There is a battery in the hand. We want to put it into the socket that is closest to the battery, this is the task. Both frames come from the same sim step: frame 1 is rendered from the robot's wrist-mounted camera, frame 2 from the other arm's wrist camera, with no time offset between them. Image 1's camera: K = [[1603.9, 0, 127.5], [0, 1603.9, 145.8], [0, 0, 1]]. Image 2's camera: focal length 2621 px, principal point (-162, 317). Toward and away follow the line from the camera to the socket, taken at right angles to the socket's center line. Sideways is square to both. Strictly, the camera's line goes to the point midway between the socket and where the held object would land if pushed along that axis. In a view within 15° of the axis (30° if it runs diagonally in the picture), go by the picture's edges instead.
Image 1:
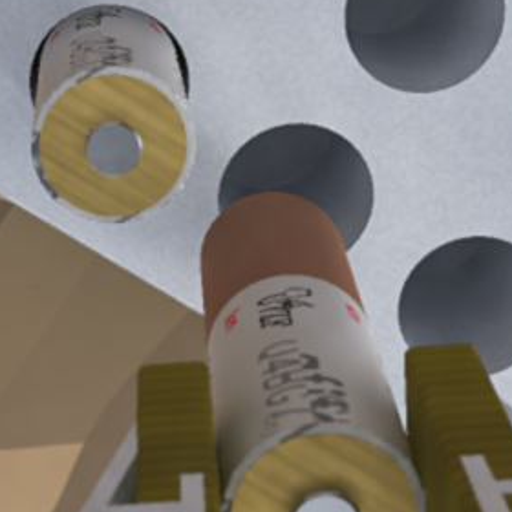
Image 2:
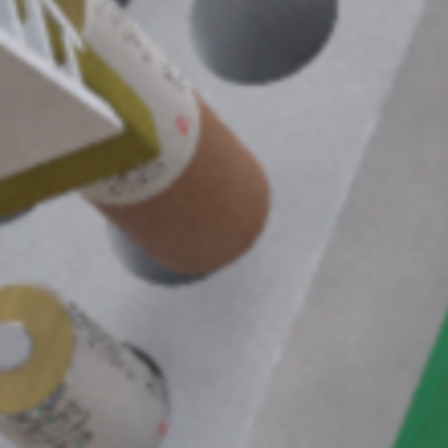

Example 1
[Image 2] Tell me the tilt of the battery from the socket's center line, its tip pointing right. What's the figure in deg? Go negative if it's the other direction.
0
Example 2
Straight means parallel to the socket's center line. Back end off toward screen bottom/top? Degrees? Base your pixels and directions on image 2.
Toward screen bottom, 2°
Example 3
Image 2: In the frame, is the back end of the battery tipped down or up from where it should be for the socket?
down
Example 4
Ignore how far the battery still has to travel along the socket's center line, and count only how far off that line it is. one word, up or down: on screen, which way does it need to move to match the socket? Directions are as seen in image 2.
up
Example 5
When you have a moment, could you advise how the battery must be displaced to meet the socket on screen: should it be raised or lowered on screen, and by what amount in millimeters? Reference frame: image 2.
Raised, 3.4 mm
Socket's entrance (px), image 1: (296, 198)
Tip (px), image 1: (271, 259)
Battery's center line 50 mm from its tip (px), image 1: (308, 440)
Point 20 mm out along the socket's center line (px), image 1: (317, 250)
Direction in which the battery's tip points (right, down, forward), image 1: [0.01, -0.28, 0.96]
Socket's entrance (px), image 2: (180, 212)
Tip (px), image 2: (202, 206)
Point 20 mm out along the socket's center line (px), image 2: (127, 157)
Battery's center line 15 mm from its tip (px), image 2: (164, 169)
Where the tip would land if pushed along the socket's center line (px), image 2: (223, 229)
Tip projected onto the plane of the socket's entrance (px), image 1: (264, 236)
